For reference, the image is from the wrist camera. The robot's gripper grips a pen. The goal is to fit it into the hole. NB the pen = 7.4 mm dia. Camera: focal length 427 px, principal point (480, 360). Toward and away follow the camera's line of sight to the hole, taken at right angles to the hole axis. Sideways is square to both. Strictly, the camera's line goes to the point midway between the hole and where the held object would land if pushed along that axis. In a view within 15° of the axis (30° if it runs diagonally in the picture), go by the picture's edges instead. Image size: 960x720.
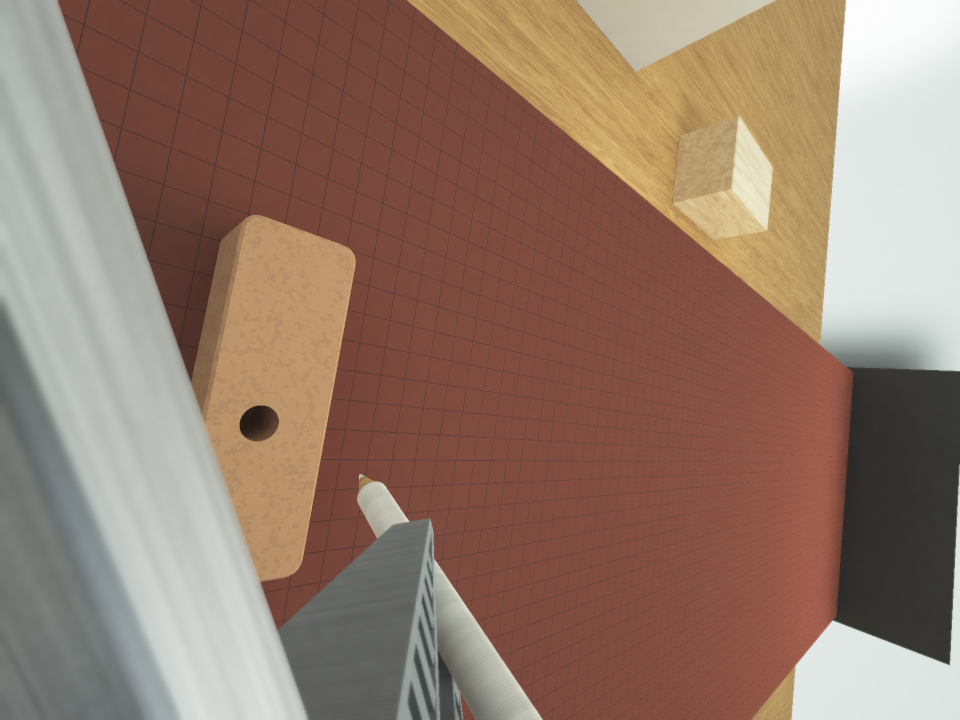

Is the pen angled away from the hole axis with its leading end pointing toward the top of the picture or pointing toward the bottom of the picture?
up
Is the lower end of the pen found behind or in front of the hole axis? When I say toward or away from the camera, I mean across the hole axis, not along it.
behind
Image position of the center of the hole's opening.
(259, 423)
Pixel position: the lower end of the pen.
(360, 475)
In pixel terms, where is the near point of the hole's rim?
(243, 414)
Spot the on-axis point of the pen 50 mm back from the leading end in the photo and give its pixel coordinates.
(450, 624)
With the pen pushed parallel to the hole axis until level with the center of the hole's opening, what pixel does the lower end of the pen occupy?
(316, 452)
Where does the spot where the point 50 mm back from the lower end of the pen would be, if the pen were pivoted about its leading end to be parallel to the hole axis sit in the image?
(489, 543)
